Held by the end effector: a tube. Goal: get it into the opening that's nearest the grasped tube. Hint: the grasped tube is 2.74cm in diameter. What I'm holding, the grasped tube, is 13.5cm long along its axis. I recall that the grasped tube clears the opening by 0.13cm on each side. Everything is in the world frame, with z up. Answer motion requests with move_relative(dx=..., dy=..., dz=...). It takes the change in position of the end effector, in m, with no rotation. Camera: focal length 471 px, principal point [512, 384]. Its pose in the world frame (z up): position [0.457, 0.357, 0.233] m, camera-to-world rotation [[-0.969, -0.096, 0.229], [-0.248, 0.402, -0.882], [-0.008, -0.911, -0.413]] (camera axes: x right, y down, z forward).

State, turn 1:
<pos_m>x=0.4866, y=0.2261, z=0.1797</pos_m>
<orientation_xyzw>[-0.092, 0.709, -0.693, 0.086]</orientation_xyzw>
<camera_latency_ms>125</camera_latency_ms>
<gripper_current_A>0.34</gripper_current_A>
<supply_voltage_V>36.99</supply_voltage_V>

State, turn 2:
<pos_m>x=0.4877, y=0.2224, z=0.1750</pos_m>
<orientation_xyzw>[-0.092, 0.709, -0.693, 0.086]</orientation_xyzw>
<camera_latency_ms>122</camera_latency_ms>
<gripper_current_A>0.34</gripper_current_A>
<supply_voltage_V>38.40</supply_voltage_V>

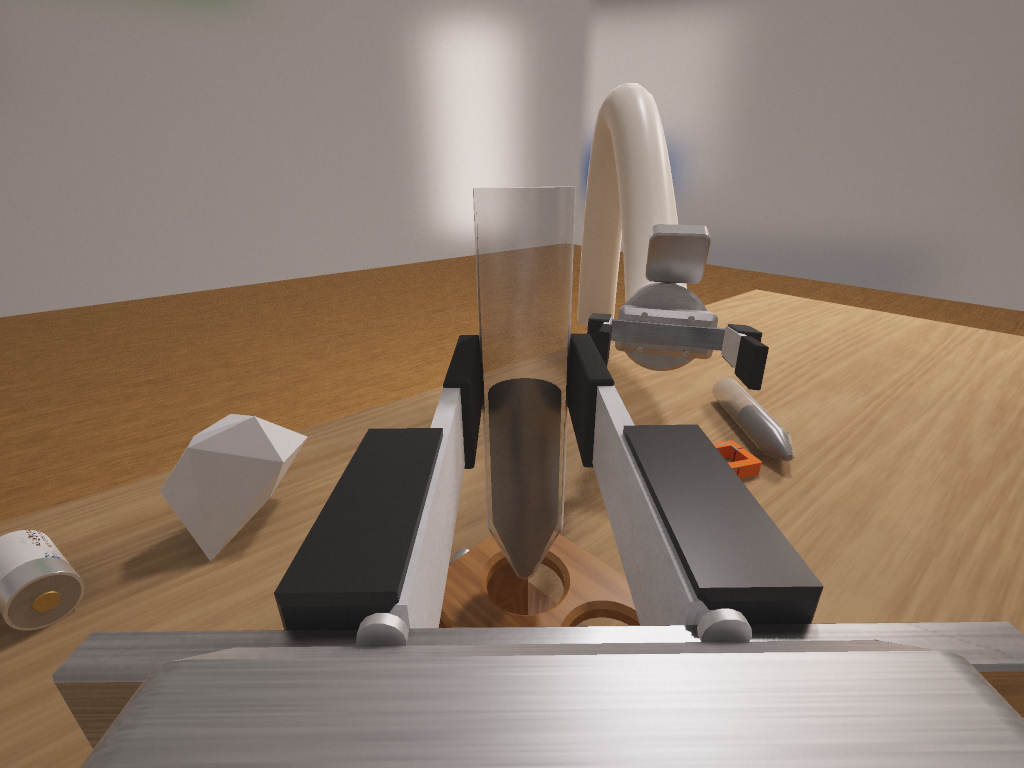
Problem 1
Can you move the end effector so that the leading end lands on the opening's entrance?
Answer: move_relative(dx=0.0000, dy=-0.0001, dz=-0.0026)
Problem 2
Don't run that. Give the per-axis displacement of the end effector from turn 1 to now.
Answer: x=0.0011, y=-0.0037, z=-0.0047
